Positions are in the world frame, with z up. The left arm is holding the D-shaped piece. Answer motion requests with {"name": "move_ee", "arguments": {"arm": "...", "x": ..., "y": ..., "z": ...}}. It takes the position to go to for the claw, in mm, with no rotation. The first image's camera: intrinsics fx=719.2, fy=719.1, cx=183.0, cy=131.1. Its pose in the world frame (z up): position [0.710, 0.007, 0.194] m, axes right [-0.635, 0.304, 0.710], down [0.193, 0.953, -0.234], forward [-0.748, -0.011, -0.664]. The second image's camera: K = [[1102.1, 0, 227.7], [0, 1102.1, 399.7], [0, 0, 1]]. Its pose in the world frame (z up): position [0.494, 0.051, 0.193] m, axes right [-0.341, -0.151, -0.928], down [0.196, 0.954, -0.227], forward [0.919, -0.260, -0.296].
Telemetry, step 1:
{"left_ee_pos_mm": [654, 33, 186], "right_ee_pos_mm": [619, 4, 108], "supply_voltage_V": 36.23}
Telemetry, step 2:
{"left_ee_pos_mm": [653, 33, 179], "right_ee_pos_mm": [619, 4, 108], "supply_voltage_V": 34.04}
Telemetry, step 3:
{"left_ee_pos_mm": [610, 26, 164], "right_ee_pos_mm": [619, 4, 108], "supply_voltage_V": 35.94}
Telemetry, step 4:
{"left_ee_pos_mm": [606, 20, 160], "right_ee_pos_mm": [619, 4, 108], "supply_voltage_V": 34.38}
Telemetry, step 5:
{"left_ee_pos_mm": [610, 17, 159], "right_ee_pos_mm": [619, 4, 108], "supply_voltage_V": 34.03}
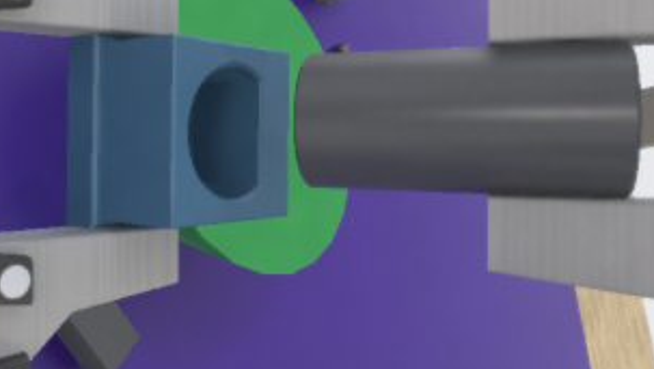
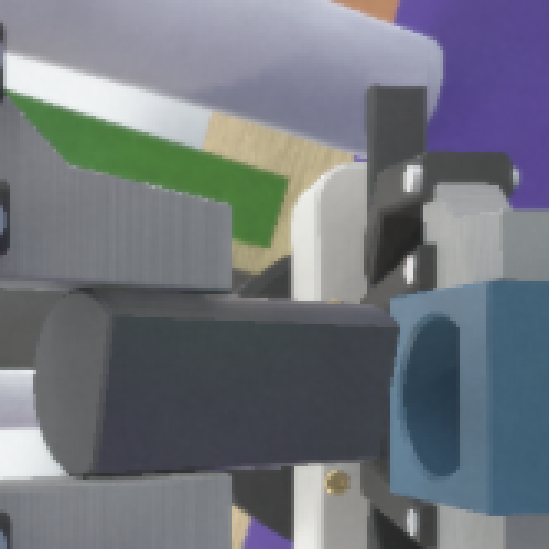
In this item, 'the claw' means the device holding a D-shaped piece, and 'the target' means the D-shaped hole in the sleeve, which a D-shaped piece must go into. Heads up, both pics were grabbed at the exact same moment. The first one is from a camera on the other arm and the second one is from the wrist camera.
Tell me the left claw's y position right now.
17 mm
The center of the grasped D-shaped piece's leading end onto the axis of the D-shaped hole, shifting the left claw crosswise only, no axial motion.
{"name": "move_ee", "arguments": {"arm": "left", "x": 613, "y": 18, "z": 158}}
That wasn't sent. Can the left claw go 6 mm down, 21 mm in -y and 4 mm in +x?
{"name": "move_ee", "arguments": {"arm": "left", "x": 614, "y": -4, "z": 153}}
